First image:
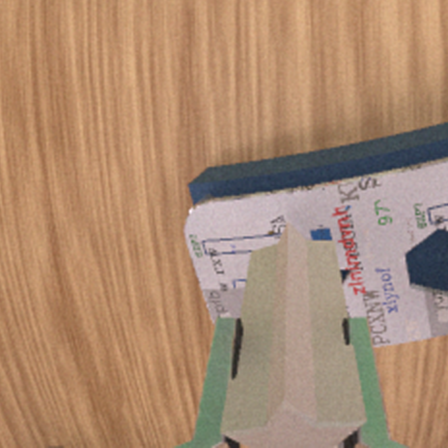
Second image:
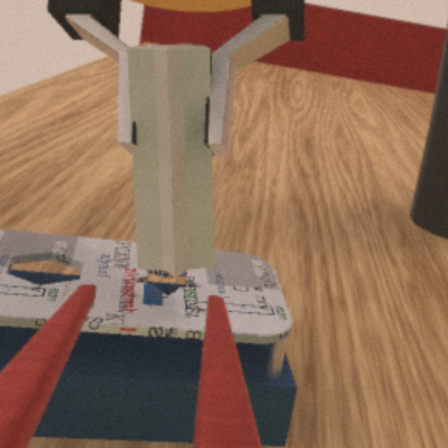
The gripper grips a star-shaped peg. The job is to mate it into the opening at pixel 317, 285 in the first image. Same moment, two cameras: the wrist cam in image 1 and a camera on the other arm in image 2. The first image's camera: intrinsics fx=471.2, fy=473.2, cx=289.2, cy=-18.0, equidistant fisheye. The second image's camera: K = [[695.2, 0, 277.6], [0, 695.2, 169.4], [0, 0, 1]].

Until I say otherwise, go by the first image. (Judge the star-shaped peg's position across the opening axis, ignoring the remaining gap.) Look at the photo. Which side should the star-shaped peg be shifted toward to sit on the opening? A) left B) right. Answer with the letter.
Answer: B
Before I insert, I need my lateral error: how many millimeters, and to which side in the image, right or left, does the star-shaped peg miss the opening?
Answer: 10.0 mm, left
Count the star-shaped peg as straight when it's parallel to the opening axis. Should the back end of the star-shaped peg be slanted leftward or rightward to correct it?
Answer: It should be slanted leftward.
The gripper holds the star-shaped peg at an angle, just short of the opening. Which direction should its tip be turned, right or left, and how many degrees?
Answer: Right, 10 degrees
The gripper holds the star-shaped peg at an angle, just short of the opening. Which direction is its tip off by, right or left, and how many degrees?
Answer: Left, 10 degrees
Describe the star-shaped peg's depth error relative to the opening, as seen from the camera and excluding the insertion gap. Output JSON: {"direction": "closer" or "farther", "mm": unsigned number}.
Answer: {"direction": "closer", "mm": 18.1}
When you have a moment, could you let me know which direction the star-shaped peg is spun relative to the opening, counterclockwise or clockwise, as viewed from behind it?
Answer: Clockwise
